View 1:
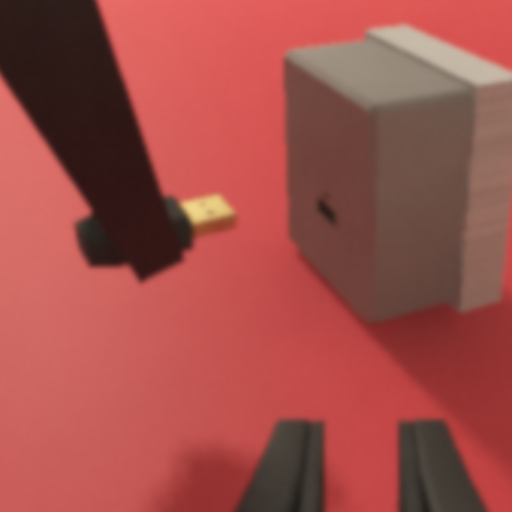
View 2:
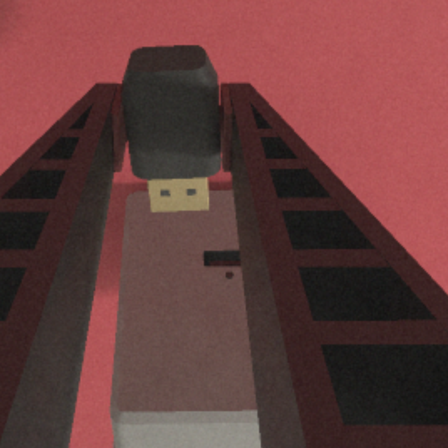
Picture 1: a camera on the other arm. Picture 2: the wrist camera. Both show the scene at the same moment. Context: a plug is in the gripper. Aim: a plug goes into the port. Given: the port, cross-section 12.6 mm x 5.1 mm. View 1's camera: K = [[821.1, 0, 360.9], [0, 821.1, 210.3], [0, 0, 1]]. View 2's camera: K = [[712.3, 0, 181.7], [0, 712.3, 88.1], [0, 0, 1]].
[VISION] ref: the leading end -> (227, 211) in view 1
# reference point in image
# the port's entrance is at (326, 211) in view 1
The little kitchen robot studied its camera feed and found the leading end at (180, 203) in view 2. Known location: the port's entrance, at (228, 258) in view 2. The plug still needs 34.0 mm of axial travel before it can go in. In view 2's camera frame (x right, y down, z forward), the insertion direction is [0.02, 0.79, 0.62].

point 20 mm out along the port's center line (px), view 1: (263, 225)
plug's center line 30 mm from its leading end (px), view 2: (170, 91)
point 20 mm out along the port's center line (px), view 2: (230, 203)
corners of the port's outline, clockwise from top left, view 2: (203, 250), (252, 249), (254, 266), (203, 266)
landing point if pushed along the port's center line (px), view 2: (182, 301)
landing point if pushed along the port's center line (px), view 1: (344, 187)
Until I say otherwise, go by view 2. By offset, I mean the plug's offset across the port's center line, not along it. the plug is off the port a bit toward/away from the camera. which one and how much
toward, 13.1 mm
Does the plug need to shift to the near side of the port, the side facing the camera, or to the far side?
far
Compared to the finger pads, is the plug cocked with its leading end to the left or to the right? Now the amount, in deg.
right, 3°
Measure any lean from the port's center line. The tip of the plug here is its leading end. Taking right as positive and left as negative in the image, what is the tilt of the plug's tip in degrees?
2°
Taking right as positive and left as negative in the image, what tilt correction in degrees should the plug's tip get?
-2°
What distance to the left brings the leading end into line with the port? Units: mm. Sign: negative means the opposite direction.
-11.1
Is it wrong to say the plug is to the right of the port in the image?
Yes
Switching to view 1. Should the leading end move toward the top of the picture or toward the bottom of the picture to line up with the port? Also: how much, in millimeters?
down, 5.7 mm
